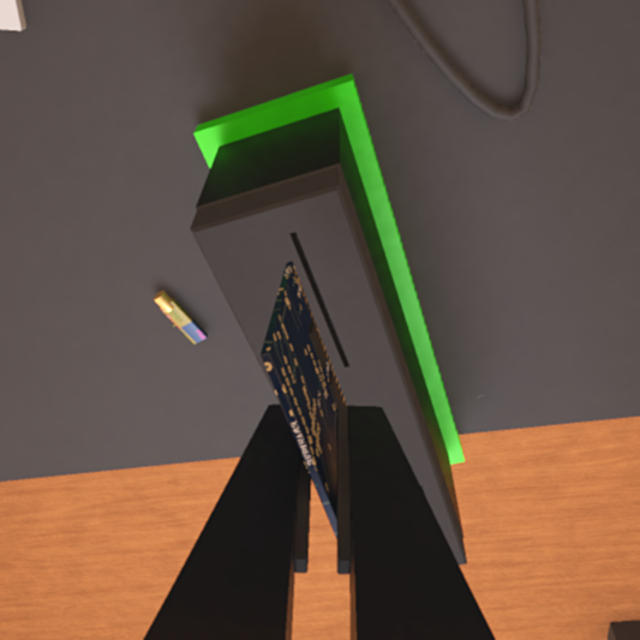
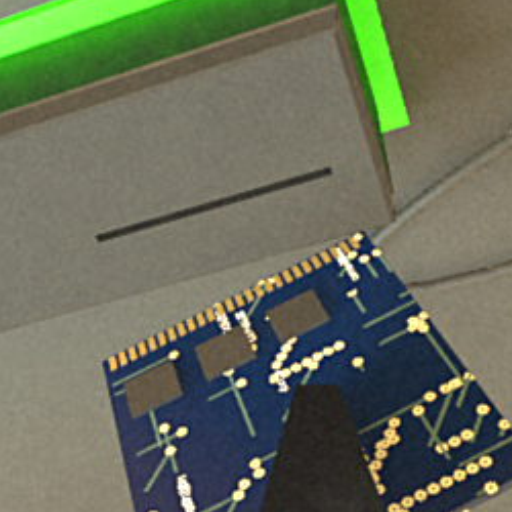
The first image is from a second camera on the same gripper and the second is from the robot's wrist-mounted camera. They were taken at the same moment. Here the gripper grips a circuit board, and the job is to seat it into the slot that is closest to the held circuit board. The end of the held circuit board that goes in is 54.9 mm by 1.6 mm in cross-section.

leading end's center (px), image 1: [325, 354]
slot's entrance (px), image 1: [322, 305]
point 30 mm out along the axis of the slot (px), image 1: [320, 368]
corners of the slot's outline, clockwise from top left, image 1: [289, 234], [296, 232], [349, 365], [344, 366]
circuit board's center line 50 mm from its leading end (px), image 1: [322, 451]
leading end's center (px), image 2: [235, 297]
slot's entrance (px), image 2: [211, 205]
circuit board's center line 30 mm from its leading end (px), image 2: [282, 401]
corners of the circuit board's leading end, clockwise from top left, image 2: [105, 359], [359, 231], [361, 238], [109, 364]
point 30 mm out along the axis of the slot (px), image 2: [197, 284]
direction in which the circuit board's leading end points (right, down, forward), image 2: [-0.32, -0.55, 0.77]
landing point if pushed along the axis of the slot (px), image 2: [244, 211]
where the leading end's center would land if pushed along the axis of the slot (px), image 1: [326, 286]
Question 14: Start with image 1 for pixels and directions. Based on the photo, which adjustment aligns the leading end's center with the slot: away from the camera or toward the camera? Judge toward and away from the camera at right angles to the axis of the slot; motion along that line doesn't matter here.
away
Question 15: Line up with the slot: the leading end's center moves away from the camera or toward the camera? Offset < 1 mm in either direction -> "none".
away
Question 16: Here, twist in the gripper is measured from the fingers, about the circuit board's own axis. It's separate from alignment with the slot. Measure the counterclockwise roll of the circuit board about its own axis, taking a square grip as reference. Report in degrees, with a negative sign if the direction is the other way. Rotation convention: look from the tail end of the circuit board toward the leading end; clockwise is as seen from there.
20.5
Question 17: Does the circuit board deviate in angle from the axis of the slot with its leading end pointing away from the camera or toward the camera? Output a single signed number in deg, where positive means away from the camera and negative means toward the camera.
18.3
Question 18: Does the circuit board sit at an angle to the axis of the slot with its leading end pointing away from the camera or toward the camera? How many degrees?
away, 18.3 degrees
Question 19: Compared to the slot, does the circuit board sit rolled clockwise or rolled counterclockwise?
counterclockwise
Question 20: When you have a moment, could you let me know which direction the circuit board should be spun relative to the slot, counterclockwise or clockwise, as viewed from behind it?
Clockwise
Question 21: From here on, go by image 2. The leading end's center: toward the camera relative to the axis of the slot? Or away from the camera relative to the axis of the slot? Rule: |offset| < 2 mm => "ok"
ok
